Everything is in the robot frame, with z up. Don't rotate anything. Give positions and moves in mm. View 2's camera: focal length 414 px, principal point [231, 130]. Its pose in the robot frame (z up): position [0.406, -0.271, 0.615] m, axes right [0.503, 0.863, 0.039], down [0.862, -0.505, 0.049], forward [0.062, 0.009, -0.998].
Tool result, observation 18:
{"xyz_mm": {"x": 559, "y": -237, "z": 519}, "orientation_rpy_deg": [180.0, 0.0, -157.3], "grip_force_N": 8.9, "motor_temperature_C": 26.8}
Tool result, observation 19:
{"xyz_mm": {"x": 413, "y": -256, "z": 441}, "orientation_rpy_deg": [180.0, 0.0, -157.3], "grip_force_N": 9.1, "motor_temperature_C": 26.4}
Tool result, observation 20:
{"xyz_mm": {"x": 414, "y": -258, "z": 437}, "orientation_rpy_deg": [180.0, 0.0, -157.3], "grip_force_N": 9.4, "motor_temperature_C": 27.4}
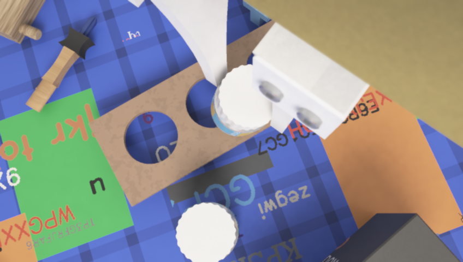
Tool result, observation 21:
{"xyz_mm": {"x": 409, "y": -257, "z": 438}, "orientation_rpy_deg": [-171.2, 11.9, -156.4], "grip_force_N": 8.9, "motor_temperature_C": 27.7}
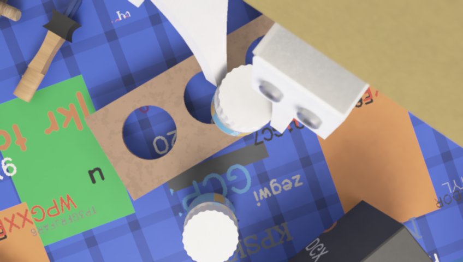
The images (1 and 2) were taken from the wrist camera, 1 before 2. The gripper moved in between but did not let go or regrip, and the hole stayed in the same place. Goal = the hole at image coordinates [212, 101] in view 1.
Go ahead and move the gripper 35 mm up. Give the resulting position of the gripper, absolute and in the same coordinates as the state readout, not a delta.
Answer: {"x": 409, "y": -257, "z": 473}
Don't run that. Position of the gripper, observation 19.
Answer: {"x": 413, "y": -256, "z": 441}
